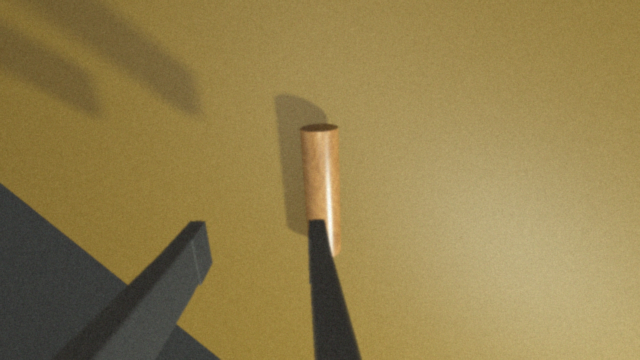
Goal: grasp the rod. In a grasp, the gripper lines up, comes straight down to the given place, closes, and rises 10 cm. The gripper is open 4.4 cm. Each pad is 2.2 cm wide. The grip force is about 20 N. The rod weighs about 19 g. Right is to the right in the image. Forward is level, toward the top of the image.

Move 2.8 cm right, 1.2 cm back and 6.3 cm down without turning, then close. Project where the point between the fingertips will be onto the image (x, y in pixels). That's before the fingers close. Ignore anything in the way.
(321, 202)

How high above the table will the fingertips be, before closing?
0.6 cm

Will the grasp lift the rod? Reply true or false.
true

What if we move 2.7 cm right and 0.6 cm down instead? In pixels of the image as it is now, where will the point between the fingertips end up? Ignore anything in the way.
(319, 233)

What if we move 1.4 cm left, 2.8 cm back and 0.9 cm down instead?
(239, 278)

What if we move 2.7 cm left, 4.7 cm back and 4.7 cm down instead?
(236, 261)

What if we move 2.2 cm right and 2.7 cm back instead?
(310, 289)

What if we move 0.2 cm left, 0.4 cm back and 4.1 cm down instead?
(269, 206)

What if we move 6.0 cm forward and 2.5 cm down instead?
(259, 94)

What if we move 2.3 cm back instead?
(263, 283)
